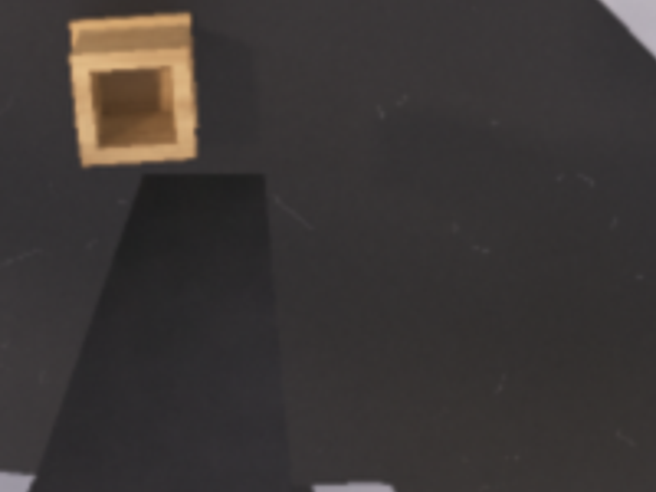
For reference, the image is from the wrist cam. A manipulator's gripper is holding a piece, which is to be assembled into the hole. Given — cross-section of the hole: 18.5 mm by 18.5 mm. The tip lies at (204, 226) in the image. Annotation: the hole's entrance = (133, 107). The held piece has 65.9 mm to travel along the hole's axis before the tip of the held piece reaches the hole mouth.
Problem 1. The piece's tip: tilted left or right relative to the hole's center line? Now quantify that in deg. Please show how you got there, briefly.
Tip at (204, 226)
50 mm back along its center line: (184, 411)
If it were straight, that would be at (243, 433)
The difference has a component of 57.2 px left
At about 10.38 px/mm, that's 57.2 / 10.38 = 5.5 mm
Its back end leans asin(5.5 / 50) = 6° that way, so its tip points right
Answer: right, 6°
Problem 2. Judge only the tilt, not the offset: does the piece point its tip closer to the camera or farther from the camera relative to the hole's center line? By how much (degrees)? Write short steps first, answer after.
If it were straight, the piece would be seen about 26° from end-on
It's seen about 22° from end-on
Its back end leans 26 - 22 = 4° closer to the camera, so its tip points farther from the camera
Answer: farther, 4°
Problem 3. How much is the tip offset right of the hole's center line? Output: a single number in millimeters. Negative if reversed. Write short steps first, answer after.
Tip at (204, 226), hole at (133, 107)
Gap along the axis ≈ 65.9 mm
Pushed straight in, it lands at (183, 101)
Its miss has a component of 49.8 px right
Scale that way ≈ 4.47 px/mm
Offset = 49.8 / 4.47 = 11.1 mm
Answer: 11.1
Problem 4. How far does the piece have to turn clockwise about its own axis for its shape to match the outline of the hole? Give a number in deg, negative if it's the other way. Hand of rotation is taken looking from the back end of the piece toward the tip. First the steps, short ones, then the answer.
Across its tip, its midline runs from (153, 225) to (256, 226)
Matched to the hole, that would run from (153, 228) to (256, 223)
So it's rolled about 4° clockwise
Answer: -4
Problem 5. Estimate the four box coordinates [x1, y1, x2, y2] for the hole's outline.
[88, 65, 178, 148]
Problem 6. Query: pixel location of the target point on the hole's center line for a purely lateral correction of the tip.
(131, 236)
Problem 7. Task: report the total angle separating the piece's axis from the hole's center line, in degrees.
7°
